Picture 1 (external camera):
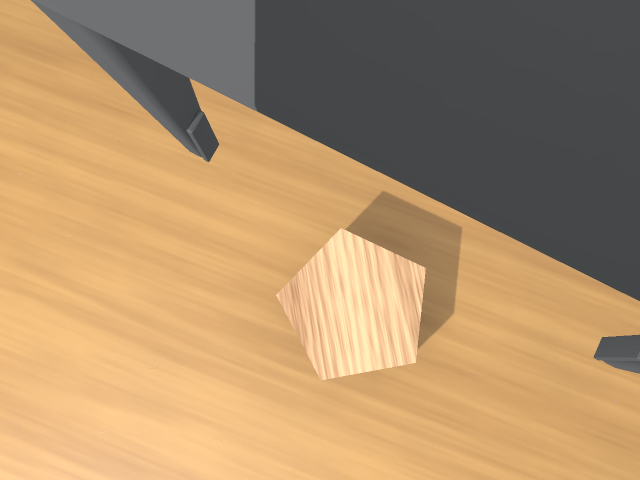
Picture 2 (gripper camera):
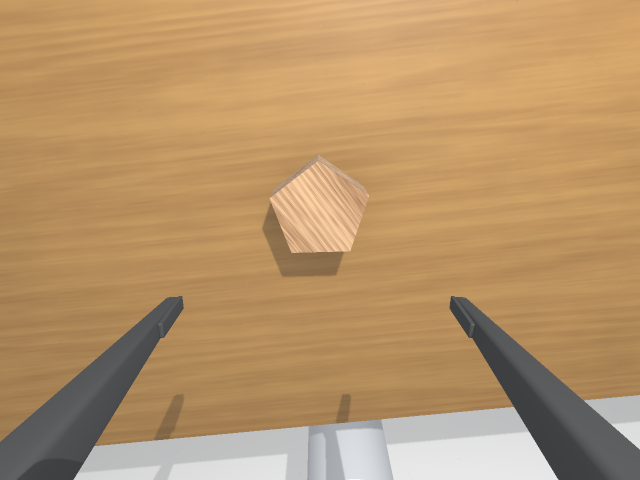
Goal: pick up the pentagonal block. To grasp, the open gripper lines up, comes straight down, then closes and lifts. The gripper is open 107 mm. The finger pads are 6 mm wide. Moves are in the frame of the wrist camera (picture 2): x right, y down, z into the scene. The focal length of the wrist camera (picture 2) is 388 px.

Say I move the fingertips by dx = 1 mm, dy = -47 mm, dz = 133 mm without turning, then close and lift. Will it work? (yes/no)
yes

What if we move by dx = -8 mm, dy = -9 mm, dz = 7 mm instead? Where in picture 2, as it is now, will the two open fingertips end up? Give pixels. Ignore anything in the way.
(171, 277) and (426, 277)

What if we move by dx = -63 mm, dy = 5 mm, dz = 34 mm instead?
(78, 301) and (298, 301)

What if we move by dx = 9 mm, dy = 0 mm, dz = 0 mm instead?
(205, 301) and (472, 302)
